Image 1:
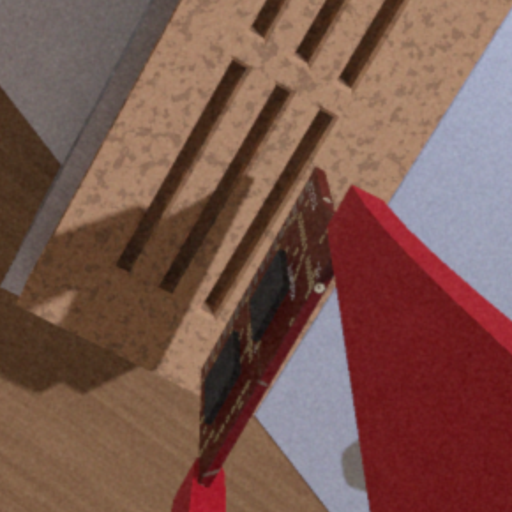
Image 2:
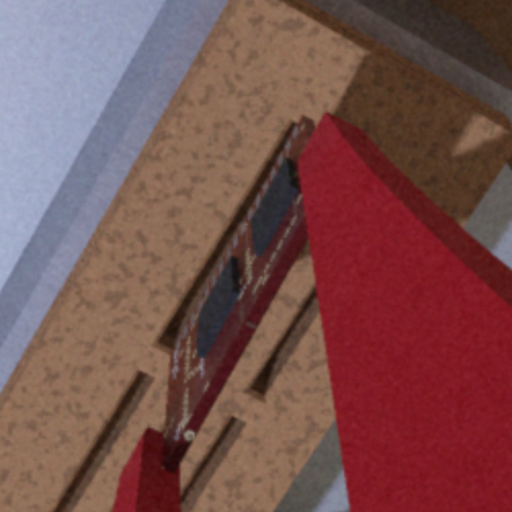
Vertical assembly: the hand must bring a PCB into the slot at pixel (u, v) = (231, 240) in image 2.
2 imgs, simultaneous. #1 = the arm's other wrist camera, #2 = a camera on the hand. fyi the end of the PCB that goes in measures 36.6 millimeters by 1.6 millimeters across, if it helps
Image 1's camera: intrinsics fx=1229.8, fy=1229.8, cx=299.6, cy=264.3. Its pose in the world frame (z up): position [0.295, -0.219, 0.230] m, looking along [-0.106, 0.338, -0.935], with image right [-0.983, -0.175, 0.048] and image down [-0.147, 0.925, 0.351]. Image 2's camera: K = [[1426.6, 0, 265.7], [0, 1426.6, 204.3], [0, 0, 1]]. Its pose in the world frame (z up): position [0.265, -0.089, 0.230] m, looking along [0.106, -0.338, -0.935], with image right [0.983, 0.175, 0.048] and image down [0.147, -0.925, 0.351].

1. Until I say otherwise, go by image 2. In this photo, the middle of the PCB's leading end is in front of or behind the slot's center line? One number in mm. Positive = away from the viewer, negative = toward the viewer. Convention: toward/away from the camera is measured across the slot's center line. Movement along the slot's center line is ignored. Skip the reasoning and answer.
-4.7

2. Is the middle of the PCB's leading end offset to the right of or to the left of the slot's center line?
Right

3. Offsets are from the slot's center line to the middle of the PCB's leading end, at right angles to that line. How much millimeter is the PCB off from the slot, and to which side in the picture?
1.2 mm to the right

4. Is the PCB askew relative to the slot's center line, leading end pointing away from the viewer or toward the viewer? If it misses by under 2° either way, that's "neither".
Away

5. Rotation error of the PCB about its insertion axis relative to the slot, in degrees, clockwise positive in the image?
-2
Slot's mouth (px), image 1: (265, 216)
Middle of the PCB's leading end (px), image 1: (261, 272)
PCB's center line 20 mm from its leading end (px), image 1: (266, 333)
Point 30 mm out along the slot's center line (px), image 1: (269, 287)
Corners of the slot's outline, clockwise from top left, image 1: (319, 110), (333, 118), (213, 317), (199, 310)
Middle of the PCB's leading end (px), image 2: (240, 239)
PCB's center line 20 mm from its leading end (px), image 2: (242, 296)
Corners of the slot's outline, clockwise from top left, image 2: (293, 122), (309, 131), (172, 352), (157, 344)
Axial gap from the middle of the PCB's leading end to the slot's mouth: 11.7 mm
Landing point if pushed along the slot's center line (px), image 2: (237, 207)
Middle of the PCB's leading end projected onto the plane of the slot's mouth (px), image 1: (259, 245)

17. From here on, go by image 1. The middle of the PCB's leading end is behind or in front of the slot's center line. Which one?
Behind

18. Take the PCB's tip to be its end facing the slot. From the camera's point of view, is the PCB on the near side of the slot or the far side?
The far side.
